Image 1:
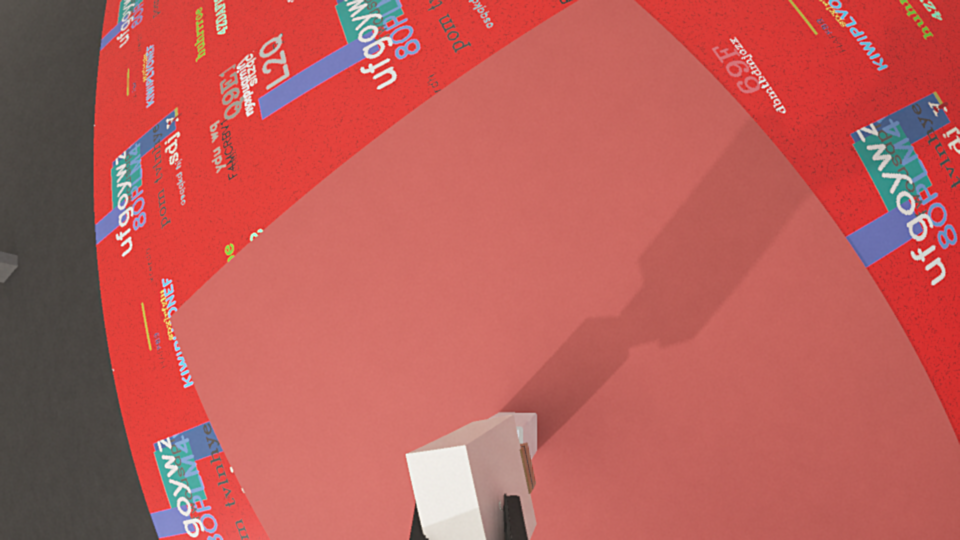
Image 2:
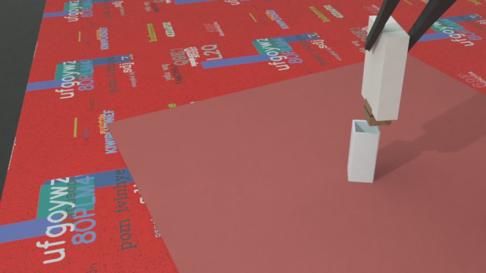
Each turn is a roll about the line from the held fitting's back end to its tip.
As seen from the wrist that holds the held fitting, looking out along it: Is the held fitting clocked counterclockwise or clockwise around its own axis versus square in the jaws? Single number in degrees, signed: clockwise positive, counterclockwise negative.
-12
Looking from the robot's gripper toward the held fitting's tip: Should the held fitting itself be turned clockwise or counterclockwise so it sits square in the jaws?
clockwise
